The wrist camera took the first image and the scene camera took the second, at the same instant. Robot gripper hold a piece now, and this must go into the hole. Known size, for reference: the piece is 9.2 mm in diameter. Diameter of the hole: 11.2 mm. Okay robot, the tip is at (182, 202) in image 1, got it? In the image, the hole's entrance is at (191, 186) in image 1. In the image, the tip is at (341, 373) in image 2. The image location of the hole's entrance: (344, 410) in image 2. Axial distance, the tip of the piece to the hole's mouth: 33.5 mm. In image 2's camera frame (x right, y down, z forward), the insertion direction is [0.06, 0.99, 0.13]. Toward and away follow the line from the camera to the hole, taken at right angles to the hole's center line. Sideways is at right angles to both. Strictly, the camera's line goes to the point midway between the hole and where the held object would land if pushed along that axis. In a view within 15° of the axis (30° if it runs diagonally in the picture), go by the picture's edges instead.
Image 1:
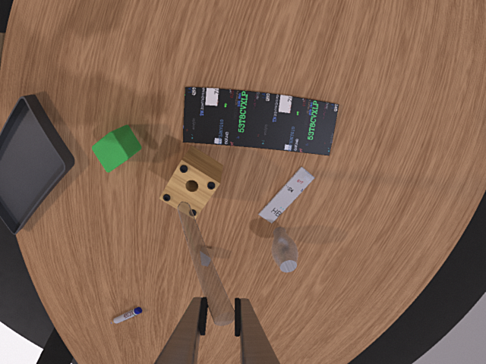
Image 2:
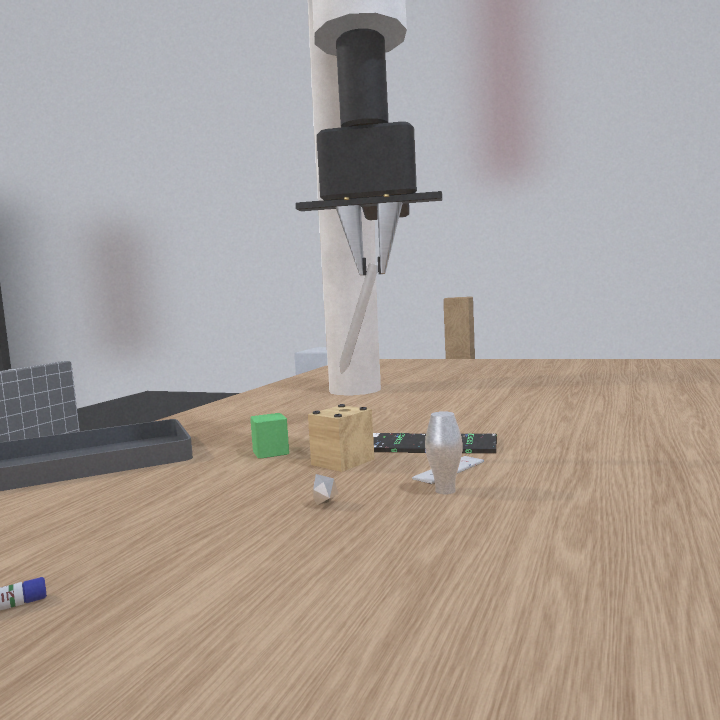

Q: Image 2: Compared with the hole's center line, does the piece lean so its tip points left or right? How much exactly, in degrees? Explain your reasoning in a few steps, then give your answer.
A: Tip at (341, 373)
50 mm back along its center line: (357, 320)
If it were straight, that would be at (338, 317)
The difference has a component of 19.0 px right
At about 1.13 px/mm, that's 19.0 / 1.13 = 16.8 mm
Its tail end leans asin(16.8 / 50) = 20° that way, so its tip points left
Answer: 20° left

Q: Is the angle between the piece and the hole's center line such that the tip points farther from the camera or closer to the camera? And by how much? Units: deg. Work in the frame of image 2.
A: 4° farther

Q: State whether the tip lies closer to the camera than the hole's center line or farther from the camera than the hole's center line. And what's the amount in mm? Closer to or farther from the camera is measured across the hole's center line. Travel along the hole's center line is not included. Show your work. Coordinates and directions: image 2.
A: Image 2: tip at (341, 373), hole at (344, 410)
Image 1: tip at (182, 202), hole at (191, 186)
Let g be the gap along the axis, d the offset away from image 2's camera, and s the offset to the right in image 2
s ≈ -0.8 mm
In image 2 it looks 33.3 mm out along the axis: 0.98 g + 0.21 d = 33.3
In image 1 it looks 13.7 mm out along the axis: 0.45 g - 0.73 d - 0.51 s = 13.7
Solving: g = 33.5 mm, d = 2.4 mm
Answer: 2.4 mm farther

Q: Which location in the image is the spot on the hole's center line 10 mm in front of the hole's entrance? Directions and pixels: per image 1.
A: (189, 191)

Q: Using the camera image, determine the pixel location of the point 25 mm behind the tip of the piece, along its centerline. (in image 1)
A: (188, 220)

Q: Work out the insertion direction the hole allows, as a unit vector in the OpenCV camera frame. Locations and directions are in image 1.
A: [-0.02, -0.40, 0.92]

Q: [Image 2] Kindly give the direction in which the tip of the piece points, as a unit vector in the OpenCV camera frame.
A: [-0.29, 0.94, 0.17]

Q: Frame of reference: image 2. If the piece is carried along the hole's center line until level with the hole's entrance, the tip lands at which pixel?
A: (343, 409)

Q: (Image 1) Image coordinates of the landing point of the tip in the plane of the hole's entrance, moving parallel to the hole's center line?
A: (190, 183)
